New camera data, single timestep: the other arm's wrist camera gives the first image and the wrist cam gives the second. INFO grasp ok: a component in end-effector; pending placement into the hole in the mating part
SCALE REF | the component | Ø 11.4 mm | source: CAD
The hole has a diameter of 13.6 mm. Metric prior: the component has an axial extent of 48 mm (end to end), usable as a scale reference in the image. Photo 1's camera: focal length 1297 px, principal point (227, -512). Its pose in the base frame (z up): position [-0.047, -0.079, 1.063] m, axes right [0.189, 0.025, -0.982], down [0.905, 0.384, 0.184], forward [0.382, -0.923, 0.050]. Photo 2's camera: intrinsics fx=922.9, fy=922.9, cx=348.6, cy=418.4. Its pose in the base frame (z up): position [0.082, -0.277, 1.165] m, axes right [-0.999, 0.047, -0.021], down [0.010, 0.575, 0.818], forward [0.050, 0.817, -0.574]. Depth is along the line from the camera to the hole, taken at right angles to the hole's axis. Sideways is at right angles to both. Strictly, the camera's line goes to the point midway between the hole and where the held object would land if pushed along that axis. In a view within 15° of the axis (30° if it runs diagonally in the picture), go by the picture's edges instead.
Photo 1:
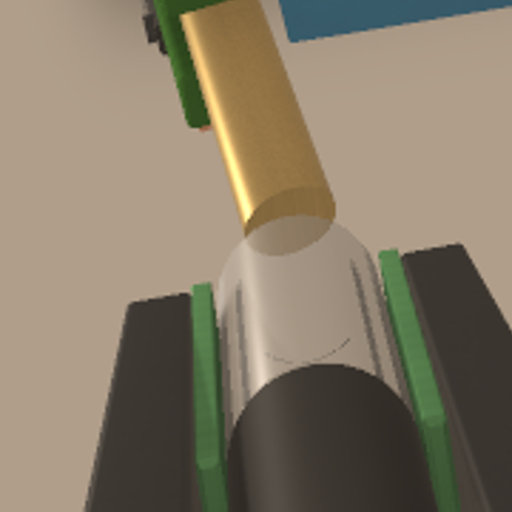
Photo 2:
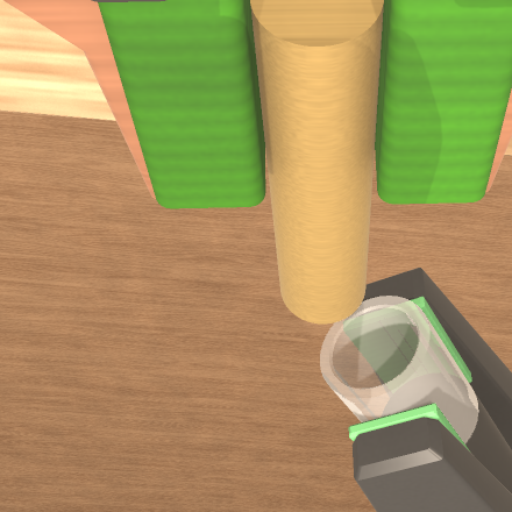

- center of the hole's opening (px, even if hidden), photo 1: (299, 296)
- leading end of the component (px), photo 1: (290, 221)
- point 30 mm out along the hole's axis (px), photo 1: (276, 151)
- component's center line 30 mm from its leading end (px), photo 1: (226, 29)
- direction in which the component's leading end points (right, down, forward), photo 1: [0.25, 0.39, -0.88]
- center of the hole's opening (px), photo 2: (373, 345)
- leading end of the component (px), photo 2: (323, 286)
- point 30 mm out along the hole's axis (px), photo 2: (276, 216)
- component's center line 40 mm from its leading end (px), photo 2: (318, 66)
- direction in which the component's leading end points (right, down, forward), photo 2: [-0.02, 0.38, 0.93]
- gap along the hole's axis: 15.3 mm
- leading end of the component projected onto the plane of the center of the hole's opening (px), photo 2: (368, 345)
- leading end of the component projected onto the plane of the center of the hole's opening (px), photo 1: (303, 303)

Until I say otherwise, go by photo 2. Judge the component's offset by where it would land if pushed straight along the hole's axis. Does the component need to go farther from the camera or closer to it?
Closer to the camera, by 0.7 mm.

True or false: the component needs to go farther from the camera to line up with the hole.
False

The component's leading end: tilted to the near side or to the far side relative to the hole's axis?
far side

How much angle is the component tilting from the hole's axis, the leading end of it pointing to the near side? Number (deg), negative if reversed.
-20

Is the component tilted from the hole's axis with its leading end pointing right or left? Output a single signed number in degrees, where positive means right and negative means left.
-18
